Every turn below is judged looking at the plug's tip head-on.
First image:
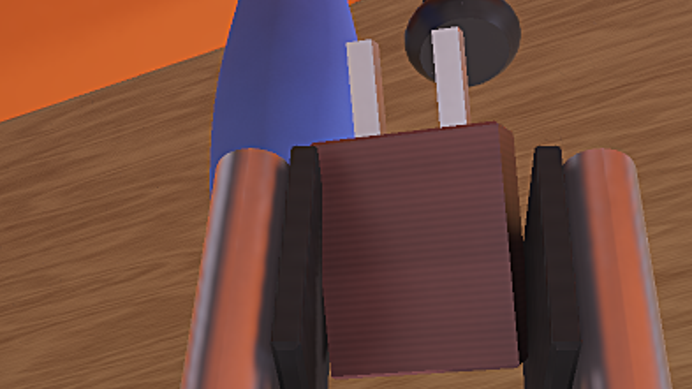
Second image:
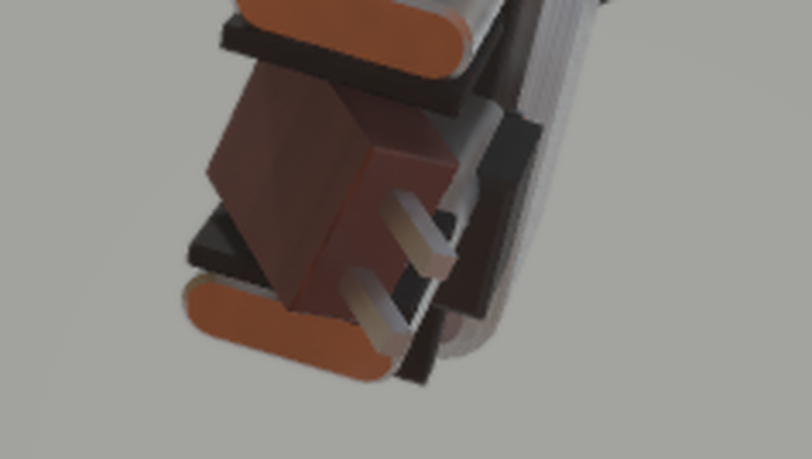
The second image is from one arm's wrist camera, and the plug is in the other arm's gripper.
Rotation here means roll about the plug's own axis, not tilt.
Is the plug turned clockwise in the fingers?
yes
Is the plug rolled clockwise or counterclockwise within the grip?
clockwise
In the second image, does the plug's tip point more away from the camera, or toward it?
toward
